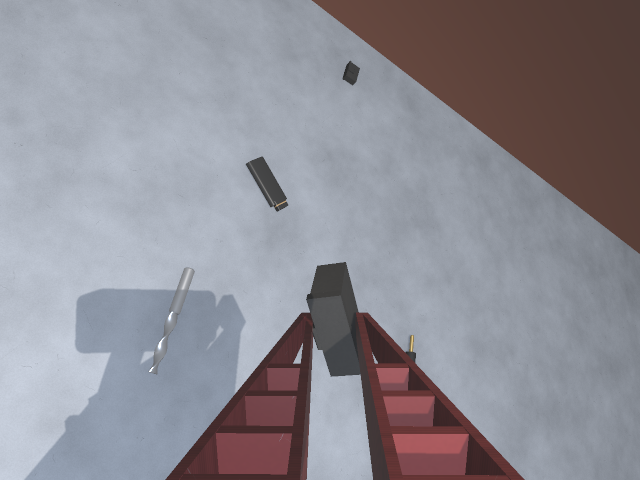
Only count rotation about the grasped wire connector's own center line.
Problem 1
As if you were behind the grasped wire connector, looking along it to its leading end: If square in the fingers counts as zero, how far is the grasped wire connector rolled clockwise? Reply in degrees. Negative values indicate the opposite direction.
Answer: -13
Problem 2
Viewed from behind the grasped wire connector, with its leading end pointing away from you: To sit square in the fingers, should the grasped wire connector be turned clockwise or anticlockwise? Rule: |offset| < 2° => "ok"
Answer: clockwise
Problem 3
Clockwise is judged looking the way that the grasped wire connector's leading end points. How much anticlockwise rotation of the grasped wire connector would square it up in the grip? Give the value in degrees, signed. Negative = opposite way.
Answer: -13
